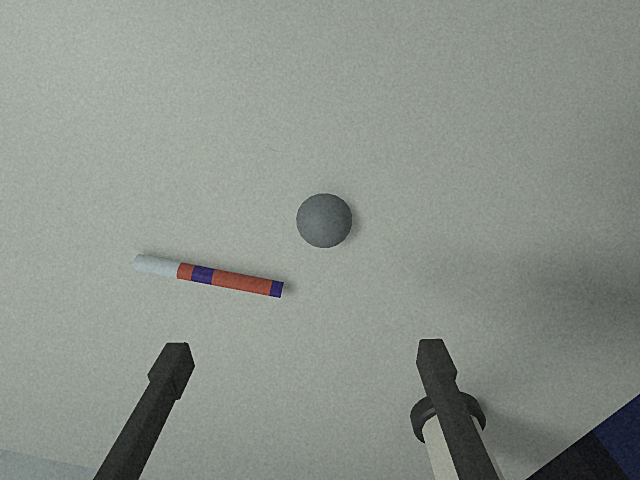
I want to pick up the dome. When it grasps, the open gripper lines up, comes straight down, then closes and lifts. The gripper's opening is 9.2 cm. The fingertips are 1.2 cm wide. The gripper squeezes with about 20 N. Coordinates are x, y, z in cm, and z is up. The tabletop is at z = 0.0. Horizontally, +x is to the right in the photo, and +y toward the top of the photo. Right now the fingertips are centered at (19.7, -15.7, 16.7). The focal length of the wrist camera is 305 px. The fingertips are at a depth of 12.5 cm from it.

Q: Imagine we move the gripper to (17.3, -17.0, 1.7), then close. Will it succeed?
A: No

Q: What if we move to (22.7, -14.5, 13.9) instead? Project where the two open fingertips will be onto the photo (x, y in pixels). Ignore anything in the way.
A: (274, 291) and (469, 288)

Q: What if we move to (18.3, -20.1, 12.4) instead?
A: (211, 352) and (364, 350)
